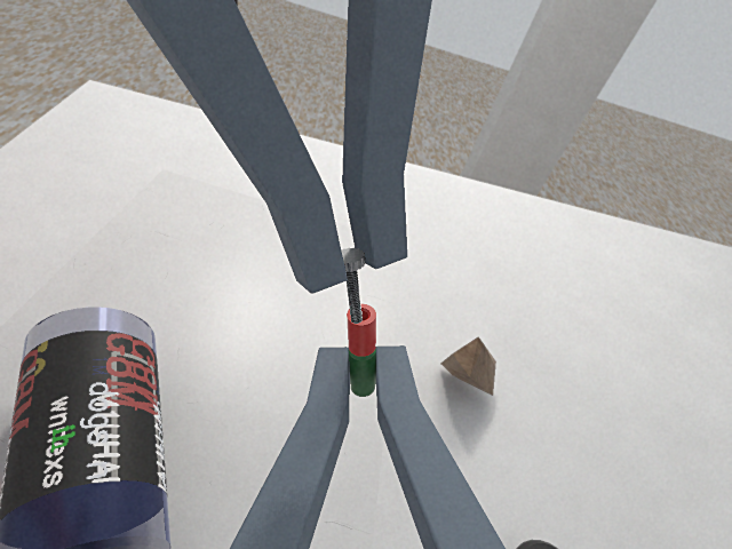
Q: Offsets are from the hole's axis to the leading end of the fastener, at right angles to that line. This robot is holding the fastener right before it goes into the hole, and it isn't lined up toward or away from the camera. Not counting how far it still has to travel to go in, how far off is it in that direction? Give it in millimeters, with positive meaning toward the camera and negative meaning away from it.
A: +4 mm

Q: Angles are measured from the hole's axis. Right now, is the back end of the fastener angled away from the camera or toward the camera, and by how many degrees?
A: Away from the camera, 9 degrees

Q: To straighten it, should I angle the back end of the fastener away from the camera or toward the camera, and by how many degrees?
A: Toward the camera, 9 degrees

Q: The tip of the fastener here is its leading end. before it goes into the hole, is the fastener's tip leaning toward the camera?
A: yes

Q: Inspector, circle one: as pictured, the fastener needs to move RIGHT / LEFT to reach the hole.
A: Right

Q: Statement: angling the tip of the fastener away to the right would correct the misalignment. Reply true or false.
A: false

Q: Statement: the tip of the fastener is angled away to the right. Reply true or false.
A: true
